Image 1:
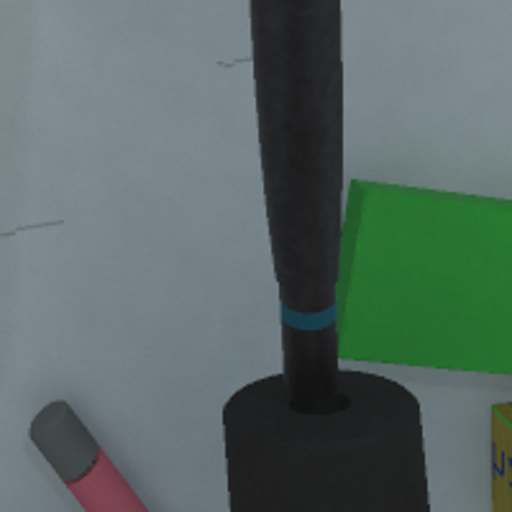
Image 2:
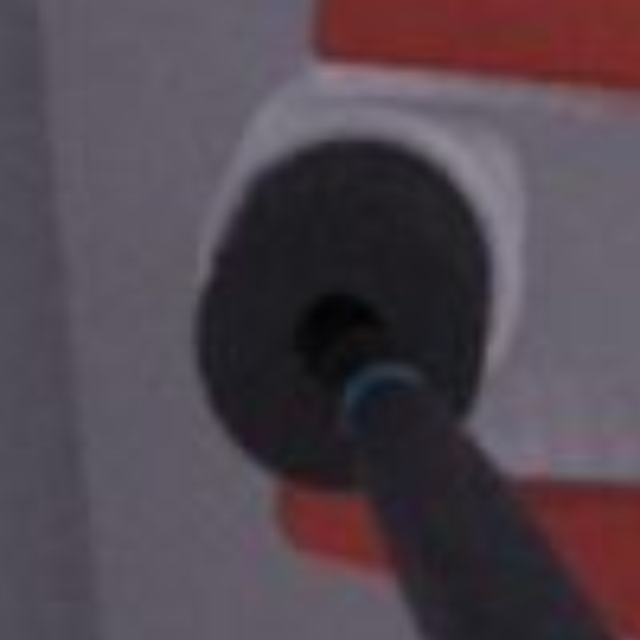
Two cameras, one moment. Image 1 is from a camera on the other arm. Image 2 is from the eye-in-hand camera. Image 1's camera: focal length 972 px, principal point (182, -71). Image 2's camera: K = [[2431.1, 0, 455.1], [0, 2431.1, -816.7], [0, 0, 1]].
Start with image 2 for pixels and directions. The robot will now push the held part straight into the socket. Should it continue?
Not yet. Swing the held part's rear end 16° left and 5° farther from the camera, pivoting on its tip. Shift the held part 1 mm left. Then guide it straight in.
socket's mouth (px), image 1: (319, 401)
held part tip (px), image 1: (311, 383)
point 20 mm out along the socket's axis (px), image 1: (296, 139)
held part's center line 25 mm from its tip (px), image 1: (297, 69)
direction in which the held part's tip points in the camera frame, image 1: [0.06, 0.98, 0.18]
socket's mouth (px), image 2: (340, 341)
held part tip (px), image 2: (360, 367)
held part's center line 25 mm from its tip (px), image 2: (481, 580)
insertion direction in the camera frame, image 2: [0.05, 0.12, 0.99]
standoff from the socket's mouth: 2 mm
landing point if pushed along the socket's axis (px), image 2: (363, 355)
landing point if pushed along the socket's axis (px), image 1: (313, 408)
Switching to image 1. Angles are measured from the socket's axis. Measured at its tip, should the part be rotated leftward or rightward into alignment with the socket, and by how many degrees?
Rightward, 2°
